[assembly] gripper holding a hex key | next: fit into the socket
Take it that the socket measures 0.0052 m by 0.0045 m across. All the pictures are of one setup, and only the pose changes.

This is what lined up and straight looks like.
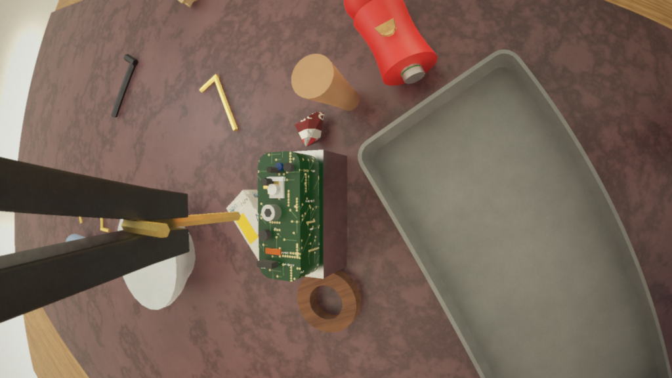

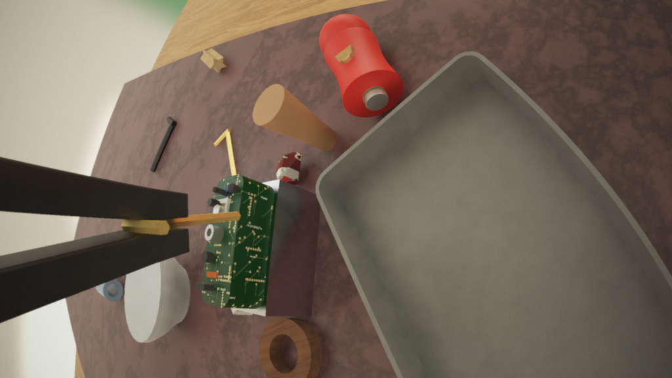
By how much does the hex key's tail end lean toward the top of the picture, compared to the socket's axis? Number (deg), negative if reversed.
-14

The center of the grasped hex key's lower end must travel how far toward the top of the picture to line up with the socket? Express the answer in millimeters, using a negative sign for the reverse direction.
-11.6

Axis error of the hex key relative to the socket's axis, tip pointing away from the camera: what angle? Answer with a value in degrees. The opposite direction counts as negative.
16
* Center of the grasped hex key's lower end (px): (237, 215)

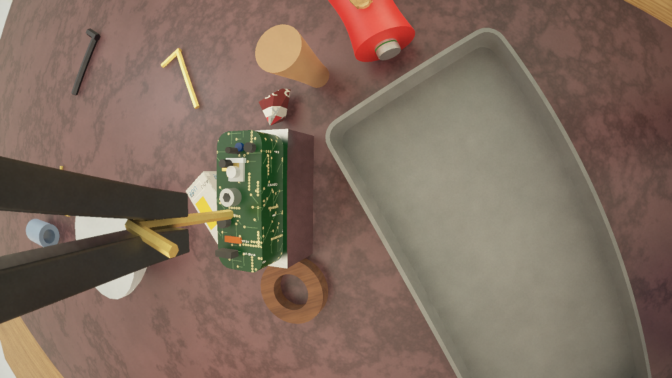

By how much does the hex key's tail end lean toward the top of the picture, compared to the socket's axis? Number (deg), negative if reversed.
2

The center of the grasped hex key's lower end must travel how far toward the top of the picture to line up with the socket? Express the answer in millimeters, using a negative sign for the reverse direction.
8.1

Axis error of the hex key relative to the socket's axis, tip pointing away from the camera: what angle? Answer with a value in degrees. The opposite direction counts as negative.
1
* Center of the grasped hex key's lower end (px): (230, 214)

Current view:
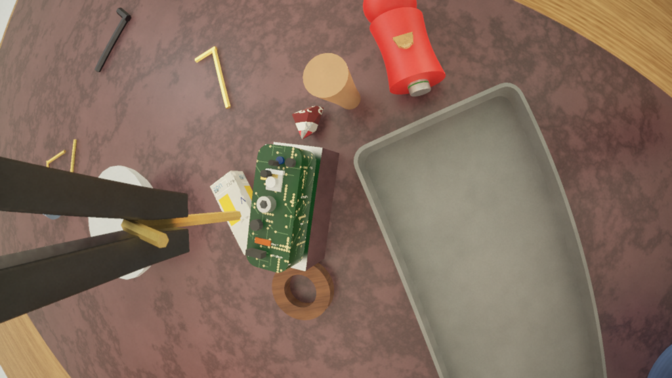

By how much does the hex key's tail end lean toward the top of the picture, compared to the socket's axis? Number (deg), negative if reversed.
2

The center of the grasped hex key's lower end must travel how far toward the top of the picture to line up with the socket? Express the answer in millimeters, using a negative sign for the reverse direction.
3.5

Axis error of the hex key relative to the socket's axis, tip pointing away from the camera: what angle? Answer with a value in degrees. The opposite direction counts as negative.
-8
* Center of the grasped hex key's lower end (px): (238, 215)

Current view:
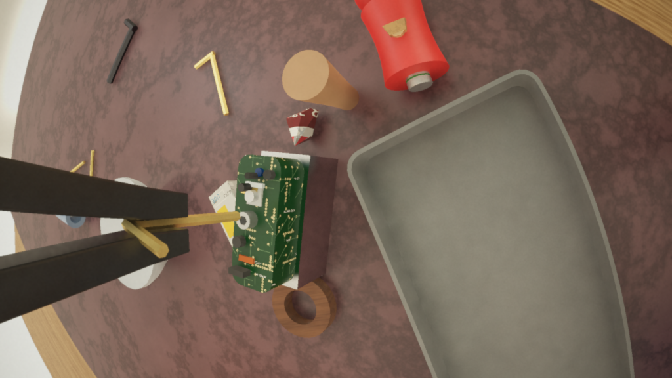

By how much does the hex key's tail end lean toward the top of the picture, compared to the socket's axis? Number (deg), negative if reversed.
2

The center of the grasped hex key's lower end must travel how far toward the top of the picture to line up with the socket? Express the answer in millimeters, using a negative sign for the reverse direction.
-2.7

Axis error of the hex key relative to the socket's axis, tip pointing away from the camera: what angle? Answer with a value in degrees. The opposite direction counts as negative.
1
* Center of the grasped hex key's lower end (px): (237, 215)

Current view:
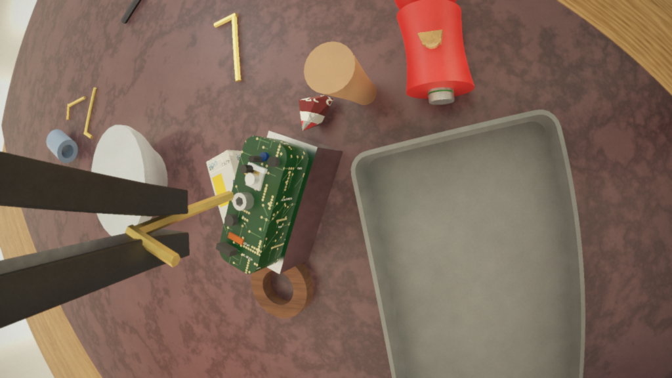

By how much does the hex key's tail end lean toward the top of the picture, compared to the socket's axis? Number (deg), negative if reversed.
-9

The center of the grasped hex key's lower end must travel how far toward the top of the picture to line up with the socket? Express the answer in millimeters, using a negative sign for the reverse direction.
-3.5

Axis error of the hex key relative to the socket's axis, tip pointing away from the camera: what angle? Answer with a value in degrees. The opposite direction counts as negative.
3
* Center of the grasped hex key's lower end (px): (230, 195)

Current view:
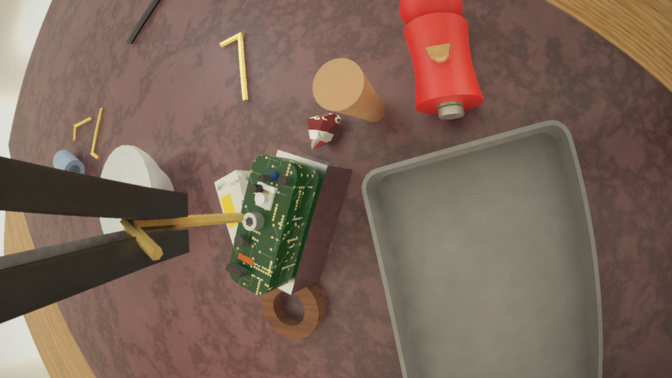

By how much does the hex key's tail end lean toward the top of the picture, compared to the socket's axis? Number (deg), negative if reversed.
1

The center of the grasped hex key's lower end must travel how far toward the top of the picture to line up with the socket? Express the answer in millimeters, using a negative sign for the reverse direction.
-2.5

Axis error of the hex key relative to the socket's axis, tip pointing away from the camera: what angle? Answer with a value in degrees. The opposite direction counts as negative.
-3
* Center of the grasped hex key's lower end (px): (241, 217)

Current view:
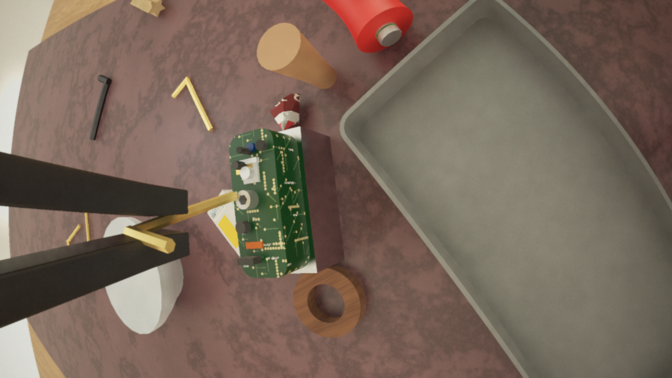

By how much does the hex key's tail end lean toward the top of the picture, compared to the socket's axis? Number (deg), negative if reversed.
-12

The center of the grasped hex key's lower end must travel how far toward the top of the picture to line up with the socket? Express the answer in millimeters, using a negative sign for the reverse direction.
-2.0

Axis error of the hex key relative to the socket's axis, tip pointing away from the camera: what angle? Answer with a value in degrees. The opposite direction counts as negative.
2
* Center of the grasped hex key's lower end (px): (234, 195)
